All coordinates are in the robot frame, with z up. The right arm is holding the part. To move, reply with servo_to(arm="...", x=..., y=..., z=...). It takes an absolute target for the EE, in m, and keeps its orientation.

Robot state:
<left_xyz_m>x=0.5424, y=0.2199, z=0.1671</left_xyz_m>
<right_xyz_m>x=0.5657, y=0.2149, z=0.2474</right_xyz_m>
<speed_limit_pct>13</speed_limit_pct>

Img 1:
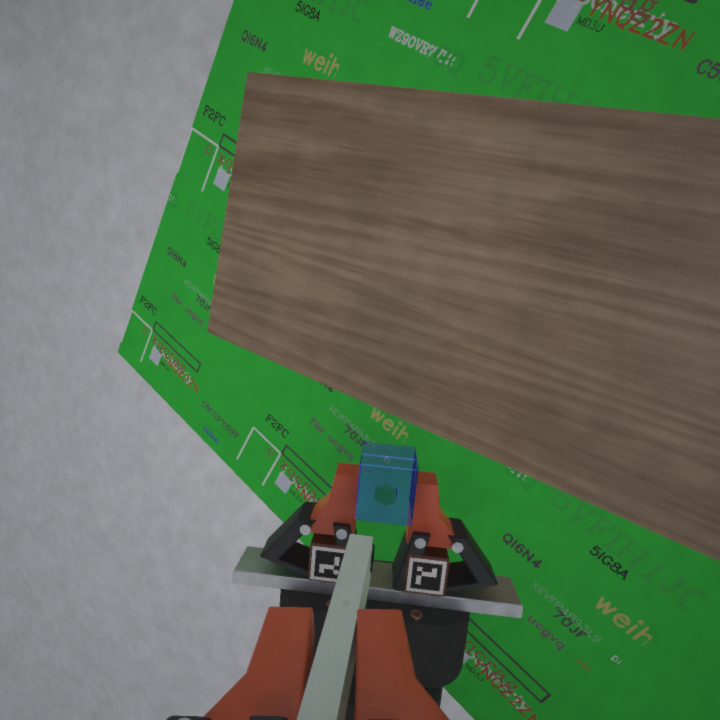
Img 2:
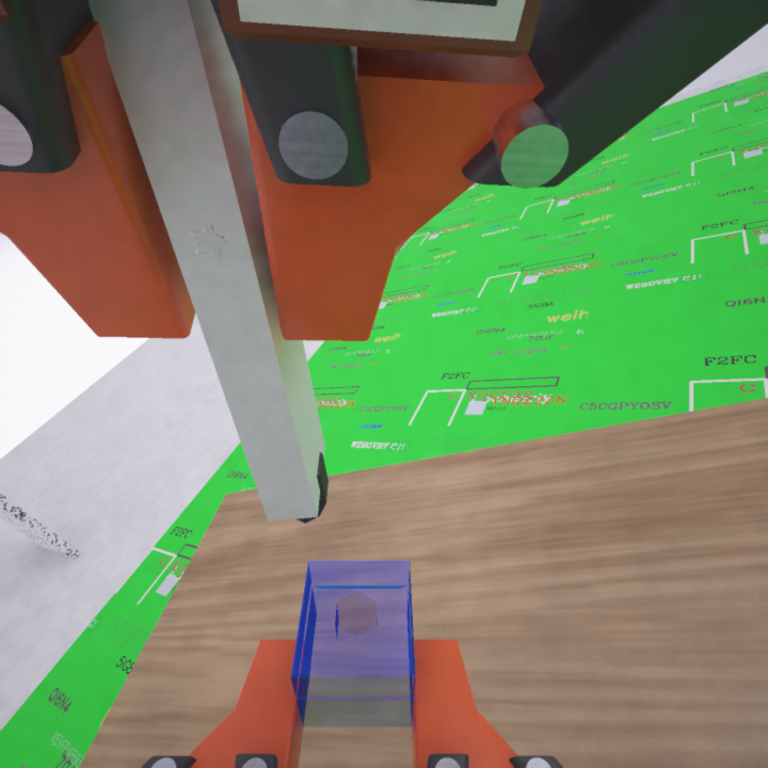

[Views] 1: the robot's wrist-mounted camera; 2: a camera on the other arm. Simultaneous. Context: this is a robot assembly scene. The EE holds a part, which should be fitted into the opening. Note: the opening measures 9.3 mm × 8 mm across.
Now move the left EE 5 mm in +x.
servo_to(arm="left", x=0.5474, y=0.2199, z=0.1671)
